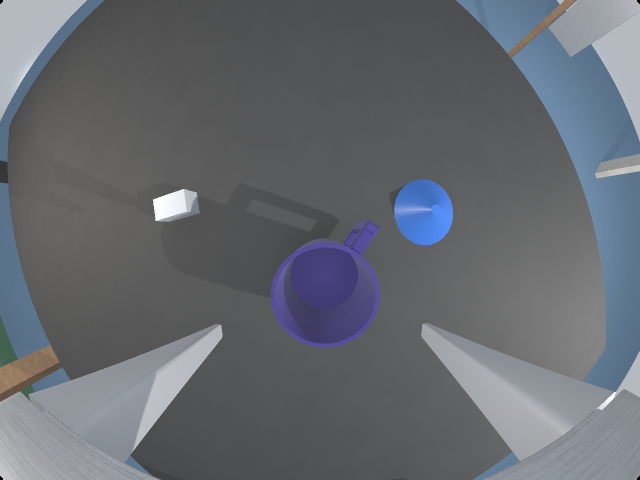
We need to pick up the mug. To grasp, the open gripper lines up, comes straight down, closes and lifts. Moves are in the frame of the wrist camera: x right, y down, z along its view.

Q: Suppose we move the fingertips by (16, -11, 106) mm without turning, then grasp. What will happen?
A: A finger hits the mug on the way in.

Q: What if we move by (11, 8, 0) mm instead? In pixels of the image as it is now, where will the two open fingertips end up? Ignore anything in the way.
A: (242, 346) and (437, 341)

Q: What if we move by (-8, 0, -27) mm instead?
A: (183, 348) and (427, 352)

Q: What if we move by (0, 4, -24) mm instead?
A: (203, 356) and (440, 355)

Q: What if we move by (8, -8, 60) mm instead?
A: (260, 293) and (401, 292)

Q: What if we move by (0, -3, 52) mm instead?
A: (248, 301) and (394, 301)

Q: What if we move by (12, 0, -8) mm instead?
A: (239, 337) and (448, 331)

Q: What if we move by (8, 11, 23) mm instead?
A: (248, 335) and (417, 332)

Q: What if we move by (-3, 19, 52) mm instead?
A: (246, 329) and (388, 329)
